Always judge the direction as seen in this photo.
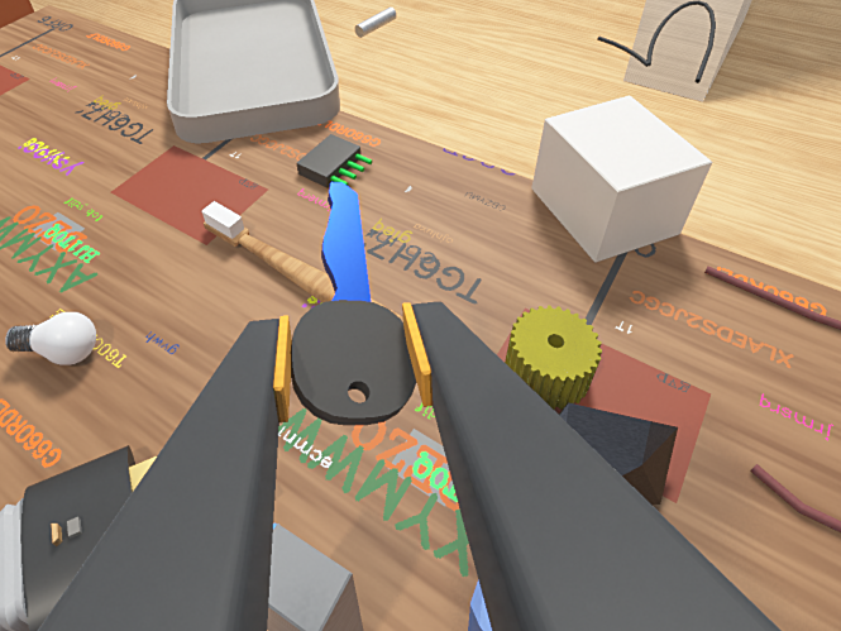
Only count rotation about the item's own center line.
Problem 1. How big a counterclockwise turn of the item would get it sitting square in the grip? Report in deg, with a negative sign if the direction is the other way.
13
